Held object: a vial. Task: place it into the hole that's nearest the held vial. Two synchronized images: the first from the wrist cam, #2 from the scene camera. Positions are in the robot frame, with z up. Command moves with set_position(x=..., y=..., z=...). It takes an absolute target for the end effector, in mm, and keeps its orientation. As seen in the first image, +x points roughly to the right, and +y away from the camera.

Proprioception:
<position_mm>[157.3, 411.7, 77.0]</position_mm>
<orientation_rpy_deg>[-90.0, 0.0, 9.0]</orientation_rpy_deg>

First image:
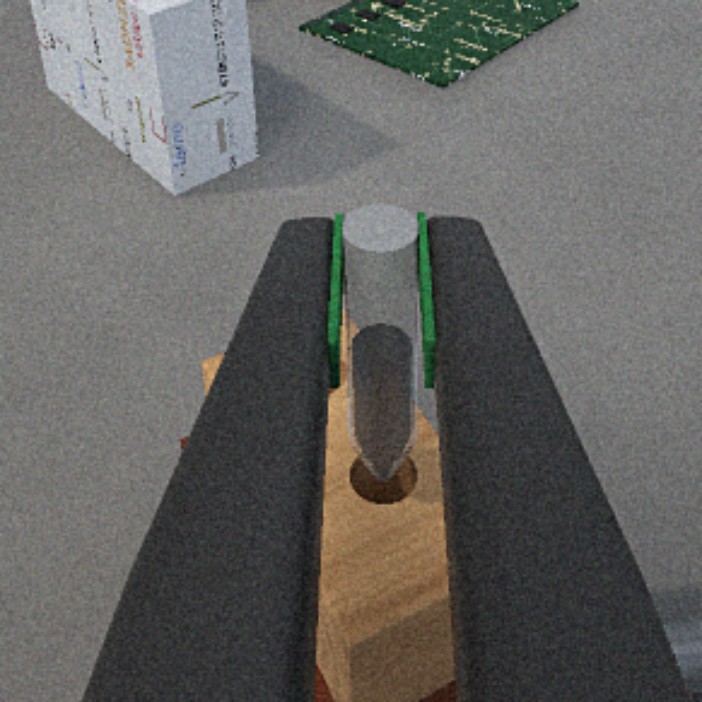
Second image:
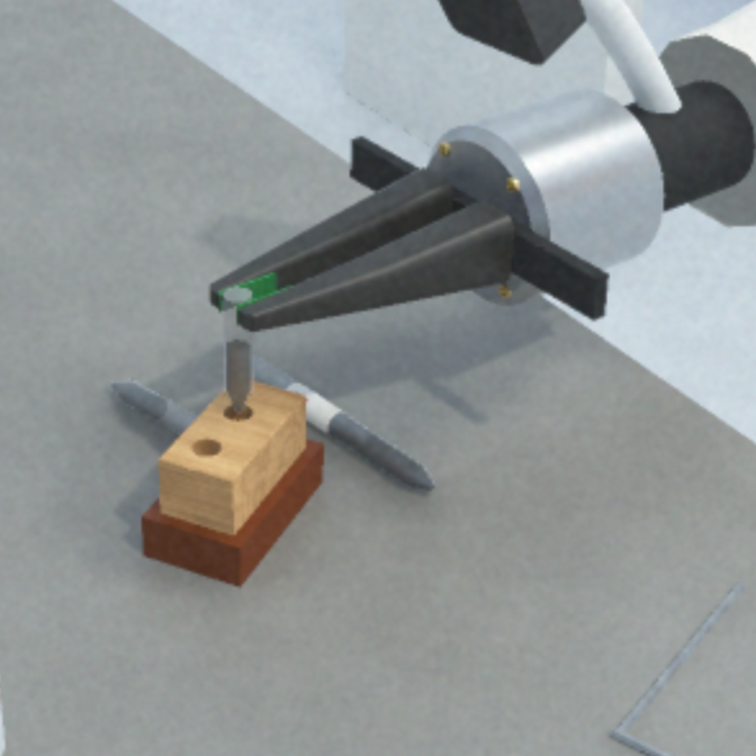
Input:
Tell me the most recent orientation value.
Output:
[-90.0, 0.0, 9.0]

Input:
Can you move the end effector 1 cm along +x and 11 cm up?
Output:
set_position(x=167.3, y=411.7, z=187.0)
